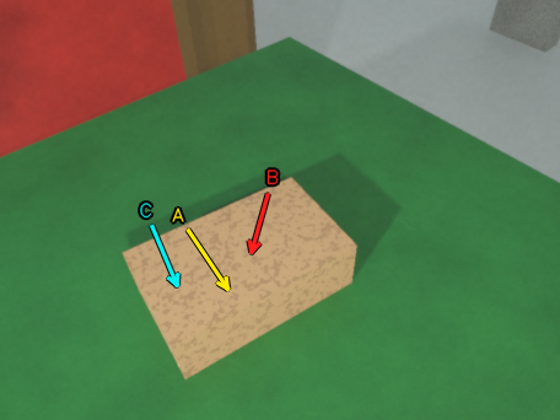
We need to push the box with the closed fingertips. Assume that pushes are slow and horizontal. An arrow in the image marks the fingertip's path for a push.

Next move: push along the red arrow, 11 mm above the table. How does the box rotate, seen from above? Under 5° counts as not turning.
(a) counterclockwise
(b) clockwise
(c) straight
b
